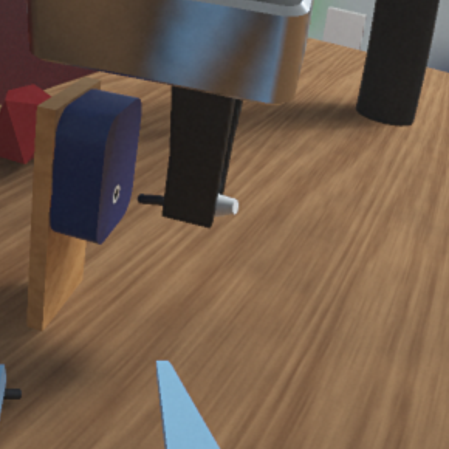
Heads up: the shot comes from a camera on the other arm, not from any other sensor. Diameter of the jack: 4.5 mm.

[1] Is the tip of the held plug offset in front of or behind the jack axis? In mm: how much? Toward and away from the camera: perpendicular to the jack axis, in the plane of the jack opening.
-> Hard to tell from this view: probably between 2 mm in front and 8 mm behind. I'd look again from closer, or from another side.
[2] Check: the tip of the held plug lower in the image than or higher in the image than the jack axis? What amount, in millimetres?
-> 0 mm
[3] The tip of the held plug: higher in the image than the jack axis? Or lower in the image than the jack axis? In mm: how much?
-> 0 mm
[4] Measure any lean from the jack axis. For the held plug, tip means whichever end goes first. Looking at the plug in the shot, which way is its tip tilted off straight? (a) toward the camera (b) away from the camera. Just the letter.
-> b
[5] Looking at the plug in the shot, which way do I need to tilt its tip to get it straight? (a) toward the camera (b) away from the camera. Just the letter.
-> a
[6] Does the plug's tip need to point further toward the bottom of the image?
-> No
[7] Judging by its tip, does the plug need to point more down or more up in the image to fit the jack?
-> up
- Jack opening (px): (116, 194)
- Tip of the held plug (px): (138, 198)
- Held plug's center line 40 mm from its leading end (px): (234, 206)
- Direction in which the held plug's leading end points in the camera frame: [-0.84, -0.02, 0.54]
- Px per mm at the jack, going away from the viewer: 0.7
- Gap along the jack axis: 9 mm
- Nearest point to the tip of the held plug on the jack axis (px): (137, 199)
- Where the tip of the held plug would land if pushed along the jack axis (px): (117, 193)
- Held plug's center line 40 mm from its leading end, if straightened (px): (237, 222)
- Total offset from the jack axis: 2 mm
